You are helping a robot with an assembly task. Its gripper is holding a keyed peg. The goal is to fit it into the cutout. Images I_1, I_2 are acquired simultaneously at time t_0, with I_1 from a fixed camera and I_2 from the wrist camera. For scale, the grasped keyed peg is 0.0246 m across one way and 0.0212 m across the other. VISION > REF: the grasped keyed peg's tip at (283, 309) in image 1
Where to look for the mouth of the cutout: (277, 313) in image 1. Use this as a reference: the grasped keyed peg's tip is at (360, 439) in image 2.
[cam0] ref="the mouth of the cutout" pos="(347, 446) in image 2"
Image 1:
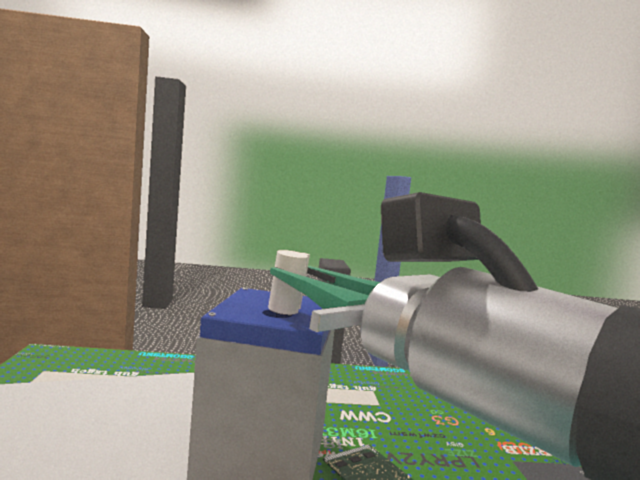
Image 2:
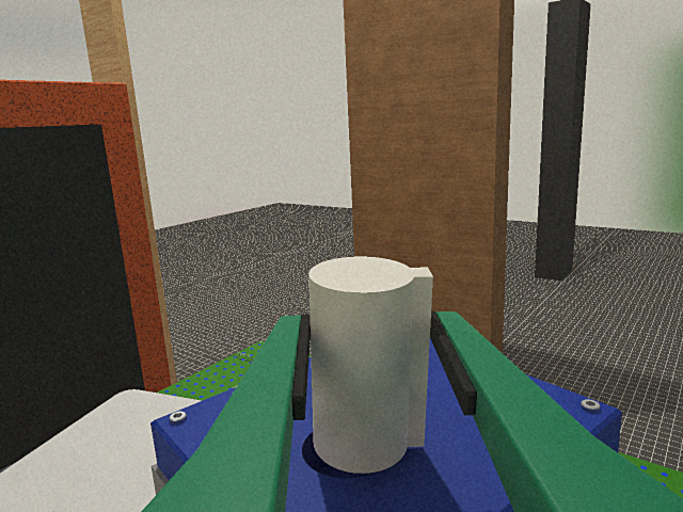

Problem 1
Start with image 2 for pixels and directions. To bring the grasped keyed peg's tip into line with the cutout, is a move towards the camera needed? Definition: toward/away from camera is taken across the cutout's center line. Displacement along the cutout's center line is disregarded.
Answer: no
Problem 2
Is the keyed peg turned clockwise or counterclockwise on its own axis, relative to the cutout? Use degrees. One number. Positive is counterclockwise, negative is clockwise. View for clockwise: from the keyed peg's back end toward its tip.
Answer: -38
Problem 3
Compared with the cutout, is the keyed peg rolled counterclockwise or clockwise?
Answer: clockwise
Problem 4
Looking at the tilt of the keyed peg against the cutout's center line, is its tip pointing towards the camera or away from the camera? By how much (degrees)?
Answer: away, 3°
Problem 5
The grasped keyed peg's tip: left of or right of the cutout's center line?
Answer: right
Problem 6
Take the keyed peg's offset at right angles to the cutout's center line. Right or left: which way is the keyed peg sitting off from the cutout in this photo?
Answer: right
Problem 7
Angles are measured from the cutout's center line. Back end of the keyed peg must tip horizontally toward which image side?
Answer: Left
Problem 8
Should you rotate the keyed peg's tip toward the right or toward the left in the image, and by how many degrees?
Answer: Toward the right, 2°
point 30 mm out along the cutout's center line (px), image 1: (281, 271)
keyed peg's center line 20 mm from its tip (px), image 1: (287, 281)
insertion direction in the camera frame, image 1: [-0.10, 0.99, 0.13]
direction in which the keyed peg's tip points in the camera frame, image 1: [-0.17, 0.98, 0.14]
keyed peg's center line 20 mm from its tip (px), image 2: (360, 361)
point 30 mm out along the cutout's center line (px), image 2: (341, 326)
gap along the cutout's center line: 0.003 m
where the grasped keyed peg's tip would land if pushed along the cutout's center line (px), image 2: (360, 453)
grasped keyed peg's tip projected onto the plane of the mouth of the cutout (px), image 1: (282, 314)
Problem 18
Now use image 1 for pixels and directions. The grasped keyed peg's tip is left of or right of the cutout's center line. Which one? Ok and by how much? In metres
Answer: right, 0.004 m
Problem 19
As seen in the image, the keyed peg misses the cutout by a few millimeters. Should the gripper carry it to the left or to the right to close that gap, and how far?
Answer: To the left, 4 mm
